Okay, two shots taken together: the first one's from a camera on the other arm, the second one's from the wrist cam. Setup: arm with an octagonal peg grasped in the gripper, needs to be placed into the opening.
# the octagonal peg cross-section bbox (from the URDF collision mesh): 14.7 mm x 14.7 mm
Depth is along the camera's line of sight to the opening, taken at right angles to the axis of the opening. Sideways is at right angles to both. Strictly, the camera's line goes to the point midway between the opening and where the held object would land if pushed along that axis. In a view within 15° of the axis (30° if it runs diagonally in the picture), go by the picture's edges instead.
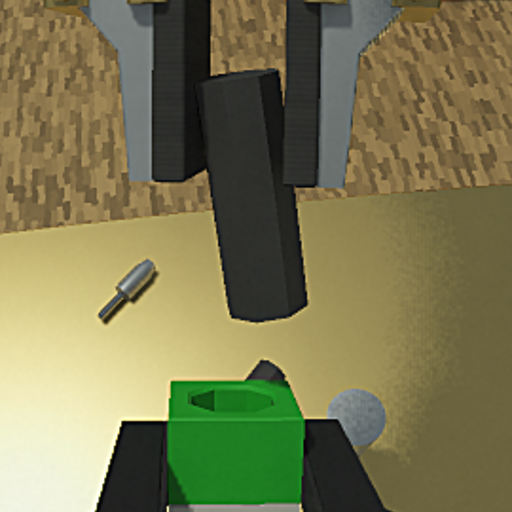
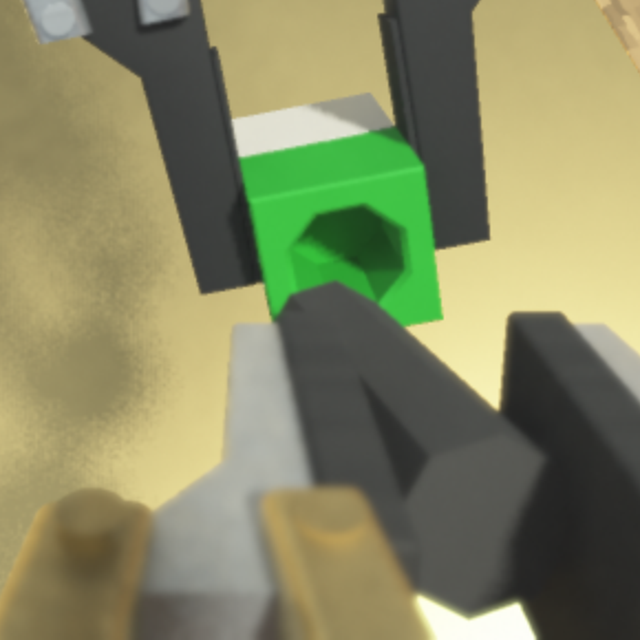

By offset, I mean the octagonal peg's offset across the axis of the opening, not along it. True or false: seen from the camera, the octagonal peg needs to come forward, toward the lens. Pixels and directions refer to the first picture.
True

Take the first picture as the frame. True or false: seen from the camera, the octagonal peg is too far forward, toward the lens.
False

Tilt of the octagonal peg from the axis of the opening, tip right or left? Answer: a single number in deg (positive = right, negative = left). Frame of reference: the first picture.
8.2

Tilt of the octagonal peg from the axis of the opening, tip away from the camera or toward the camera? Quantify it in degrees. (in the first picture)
10.8° away

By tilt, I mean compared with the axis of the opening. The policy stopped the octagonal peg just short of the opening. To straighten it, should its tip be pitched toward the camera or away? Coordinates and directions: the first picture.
Its tip should be pitched toward the camera.
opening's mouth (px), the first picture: (232, 397)
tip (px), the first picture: (267, 306)
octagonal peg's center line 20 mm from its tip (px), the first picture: (253, 204)
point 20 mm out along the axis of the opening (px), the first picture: (234, 296)
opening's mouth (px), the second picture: (348, 262)
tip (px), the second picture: (326, 341)
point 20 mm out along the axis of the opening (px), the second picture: (379, 337)
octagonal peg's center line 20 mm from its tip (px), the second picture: (382, 407)
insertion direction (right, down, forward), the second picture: [-0.02, -0.31, 0.95]
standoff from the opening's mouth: 0.0181 m
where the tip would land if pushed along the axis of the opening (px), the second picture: (305, 273)
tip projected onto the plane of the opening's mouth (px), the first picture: (265, 396)

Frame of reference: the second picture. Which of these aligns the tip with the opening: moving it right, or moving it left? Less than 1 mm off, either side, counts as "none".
right

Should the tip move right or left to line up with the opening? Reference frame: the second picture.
right
